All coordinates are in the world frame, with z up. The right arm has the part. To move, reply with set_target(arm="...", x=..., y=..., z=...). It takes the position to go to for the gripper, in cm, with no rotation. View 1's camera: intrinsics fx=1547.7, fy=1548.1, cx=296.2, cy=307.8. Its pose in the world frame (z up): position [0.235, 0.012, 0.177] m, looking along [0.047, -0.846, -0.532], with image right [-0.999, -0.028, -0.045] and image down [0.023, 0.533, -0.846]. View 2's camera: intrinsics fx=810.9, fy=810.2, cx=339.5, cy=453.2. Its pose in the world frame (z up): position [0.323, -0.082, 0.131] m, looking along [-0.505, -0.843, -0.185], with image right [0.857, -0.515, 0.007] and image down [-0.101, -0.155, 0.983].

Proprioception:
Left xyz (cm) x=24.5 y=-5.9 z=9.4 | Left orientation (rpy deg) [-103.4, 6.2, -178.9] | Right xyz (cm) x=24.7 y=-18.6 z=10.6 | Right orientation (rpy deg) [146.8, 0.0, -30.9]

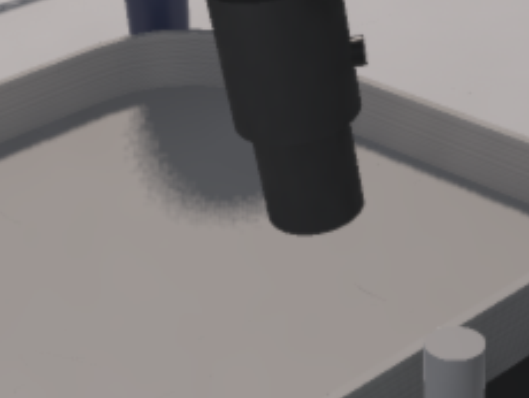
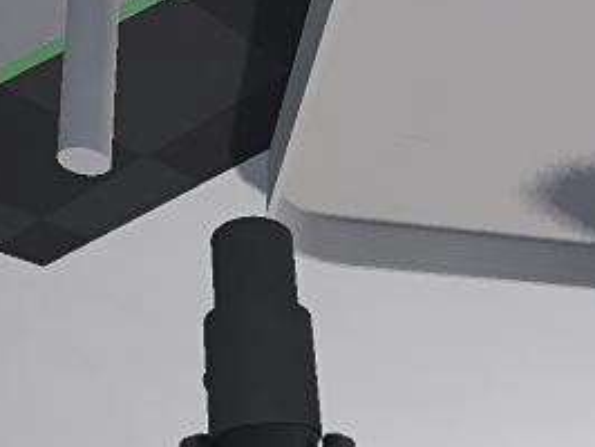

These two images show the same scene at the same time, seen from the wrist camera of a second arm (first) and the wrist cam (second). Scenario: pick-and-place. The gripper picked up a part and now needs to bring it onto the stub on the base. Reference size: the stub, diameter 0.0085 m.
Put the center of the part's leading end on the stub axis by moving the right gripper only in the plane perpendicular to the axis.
set_target(arm="right", x=22.8, y=-16.5, z=10.6)
